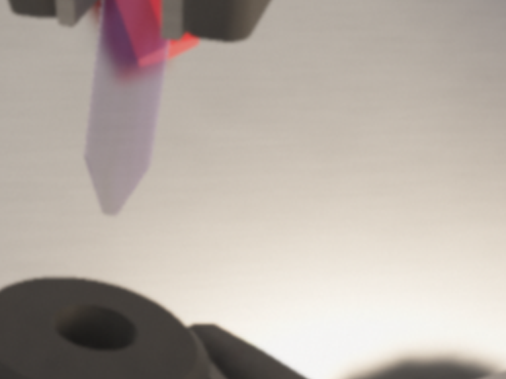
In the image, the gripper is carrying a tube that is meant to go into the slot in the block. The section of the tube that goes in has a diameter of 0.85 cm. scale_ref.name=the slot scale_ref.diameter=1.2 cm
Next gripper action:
It's lined up and straight, so guide it straight in.
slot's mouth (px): (94, 326)
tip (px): (109, 212)
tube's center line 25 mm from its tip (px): (134, 25)
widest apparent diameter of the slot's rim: 87 px
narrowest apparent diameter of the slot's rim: 44 px
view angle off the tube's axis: 67°
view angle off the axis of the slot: 59°
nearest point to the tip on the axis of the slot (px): (109, 213)
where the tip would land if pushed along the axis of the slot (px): (94, 325)
